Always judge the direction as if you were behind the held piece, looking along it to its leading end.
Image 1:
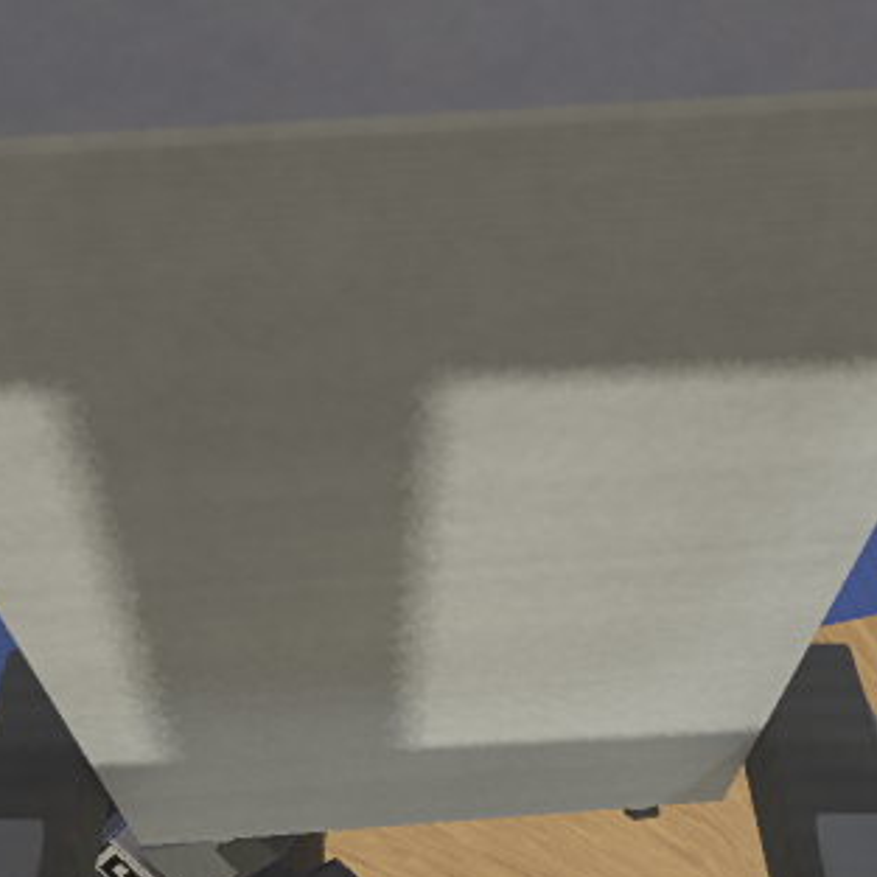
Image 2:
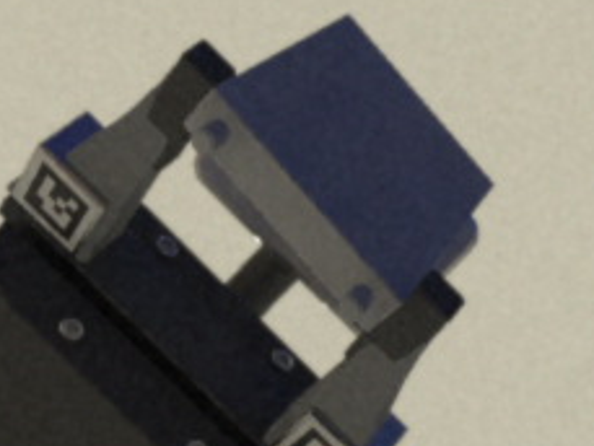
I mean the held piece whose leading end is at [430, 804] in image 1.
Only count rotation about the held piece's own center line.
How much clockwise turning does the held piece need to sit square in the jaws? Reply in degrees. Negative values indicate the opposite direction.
+4
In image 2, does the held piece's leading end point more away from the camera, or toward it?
Toward
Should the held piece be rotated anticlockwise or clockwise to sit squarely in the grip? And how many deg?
4 deg clockwise
